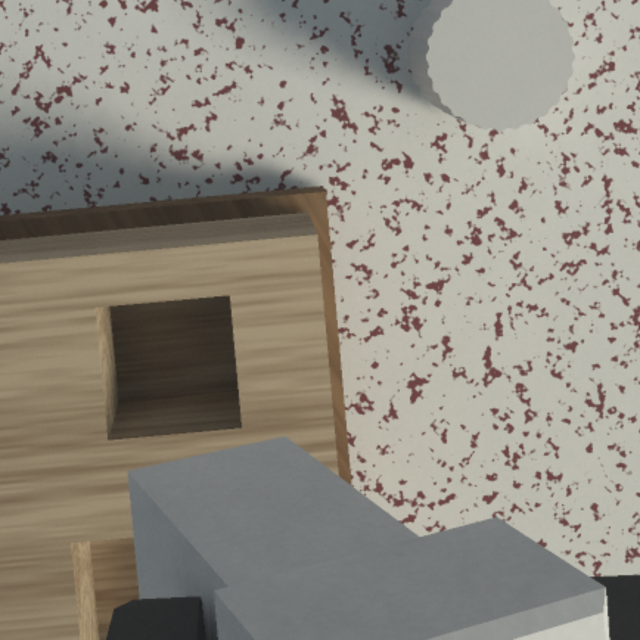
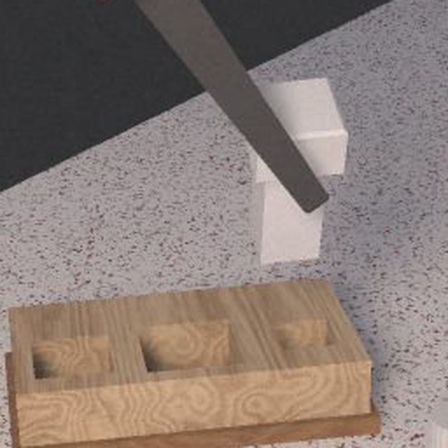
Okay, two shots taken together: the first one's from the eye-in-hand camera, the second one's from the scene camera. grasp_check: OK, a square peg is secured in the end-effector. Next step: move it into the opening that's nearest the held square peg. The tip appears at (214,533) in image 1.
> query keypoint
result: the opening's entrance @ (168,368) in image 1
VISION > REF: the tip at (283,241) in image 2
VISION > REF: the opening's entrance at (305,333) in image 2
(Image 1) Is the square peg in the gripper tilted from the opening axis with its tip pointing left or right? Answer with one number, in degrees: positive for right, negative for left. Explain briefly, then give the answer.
Tip at (214,533)
20 mm back along its center line: (297,621)
If it were straight, that would be at (211,632)
The difference has a component of 85.1 px right
At about 12.29 px/mm, that's 85.1 / 12.29 = 6.9 mm
Its rear end leans asin(6.9 / 20) = 20° that way, so its tip points left
So: -20
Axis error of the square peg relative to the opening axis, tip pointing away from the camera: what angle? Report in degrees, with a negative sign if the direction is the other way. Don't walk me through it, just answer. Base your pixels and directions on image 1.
3
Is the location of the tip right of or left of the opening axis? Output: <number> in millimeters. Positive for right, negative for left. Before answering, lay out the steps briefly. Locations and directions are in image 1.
Tip at (214,533), opening at (168,368)
Gap along the axis ≈ 32.6 mm
Pushed straight in, it lands at (217,425)
Its miss has a component of 53.2 px right
Scale that way ≈ 8.27 px/mm
Offset = 53.2 / 8.27 = 6.4 mm
So: 6.4
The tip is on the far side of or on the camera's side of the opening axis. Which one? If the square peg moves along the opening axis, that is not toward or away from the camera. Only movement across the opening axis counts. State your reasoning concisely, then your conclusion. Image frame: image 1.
Image 1: tip at (214,533), opening at (168,368)
Image 2: tip at (283,241), opening at (305,333)
Let g be the gap along the axis, d the offset away from image 1's camera, and s the offset to the right in image 1
s ≈ 6.4 mm
In image 1 it looks 14.6 mm out along the axis: 0.27 g + 0.96 d - 0.07 s = 14.6
In image 2 it looks 25.6 mm out along the axis: 0.88 g - 0.02 d - 0.47 s = 25.6
Solving: g = 32.7 mm, d = 6.5 mm
So: Far side
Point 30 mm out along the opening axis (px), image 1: (154,452)
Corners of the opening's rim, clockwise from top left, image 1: (95,307), (229,295), (242,428), (107,440)
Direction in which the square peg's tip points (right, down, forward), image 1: [-0.36, -0.03, 0.93]
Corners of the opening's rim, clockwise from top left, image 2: (271,323), (326,318), (339,344), (283,349)
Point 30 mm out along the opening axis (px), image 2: (306,240)
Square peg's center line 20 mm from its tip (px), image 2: (287,188)
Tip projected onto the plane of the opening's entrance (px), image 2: (283,344)
